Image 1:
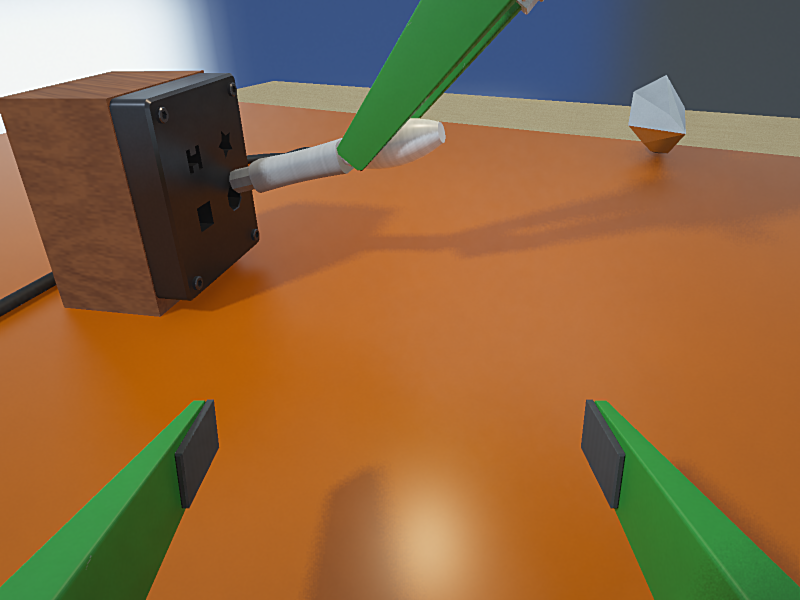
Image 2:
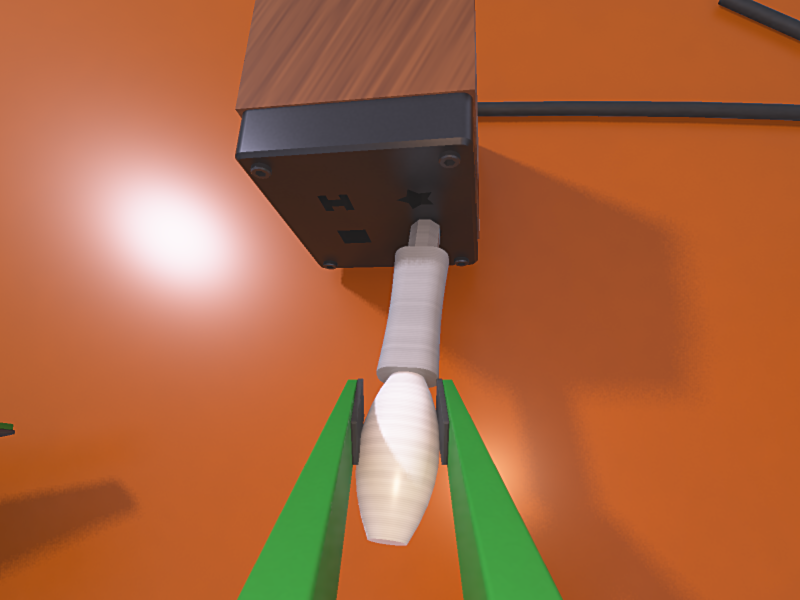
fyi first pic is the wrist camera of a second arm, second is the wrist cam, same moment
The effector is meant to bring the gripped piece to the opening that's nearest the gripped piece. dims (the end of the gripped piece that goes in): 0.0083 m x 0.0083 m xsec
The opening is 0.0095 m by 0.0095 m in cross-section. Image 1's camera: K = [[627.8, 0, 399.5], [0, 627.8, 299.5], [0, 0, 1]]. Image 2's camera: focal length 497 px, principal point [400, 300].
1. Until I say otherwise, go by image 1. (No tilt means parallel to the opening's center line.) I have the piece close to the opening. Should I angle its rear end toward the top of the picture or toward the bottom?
Bottom
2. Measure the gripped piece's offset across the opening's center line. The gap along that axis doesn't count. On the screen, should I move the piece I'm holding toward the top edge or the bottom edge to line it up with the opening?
bottom
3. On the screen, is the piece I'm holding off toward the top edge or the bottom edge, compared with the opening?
top
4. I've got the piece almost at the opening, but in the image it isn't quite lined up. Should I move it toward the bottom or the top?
bottom
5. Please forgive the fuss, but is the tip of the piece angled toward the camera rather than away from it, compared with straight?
No
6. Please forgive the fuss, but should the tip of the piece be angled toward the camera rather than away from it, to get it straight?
Yes
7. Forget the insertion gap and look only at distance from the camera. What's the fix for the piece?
Move it away from the camera.
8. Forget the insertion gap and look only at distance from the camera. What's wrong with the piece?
Too close to the camera.
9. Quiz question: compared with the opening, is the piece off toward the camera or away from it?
Toward it
